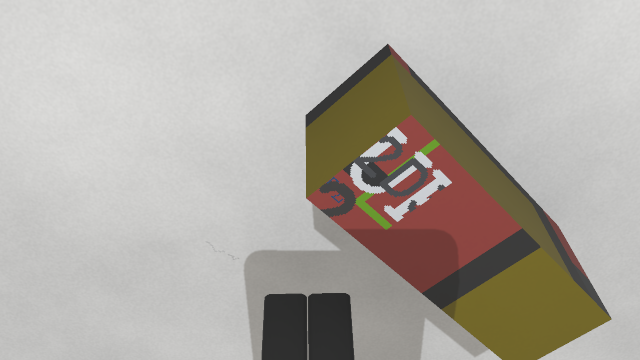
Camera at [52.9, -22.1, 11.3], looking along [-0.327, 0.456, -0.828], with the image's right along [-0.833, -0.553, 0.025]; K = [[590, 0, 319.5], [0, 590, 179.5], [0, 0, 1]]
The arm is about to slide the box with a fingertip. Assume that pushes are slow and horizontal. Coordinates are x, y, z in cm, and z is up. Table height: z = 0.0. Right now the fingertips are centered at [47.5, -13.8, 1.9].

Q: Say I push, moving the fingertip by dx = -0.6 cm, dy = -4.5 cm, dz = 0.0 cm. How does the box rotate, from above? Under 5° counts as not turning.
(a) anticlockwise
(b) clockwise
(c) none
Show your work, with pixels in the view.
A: The push goes from [307, 310] to [460, 184].
In the view, it goes mostly right.
The center of mass is at [454, 214]. Projected to the push's height, it's at [459, 226].
The push's line passes above the center of mass.
Pushing right, above the center of mass, turns it clockwise.
Answer: b
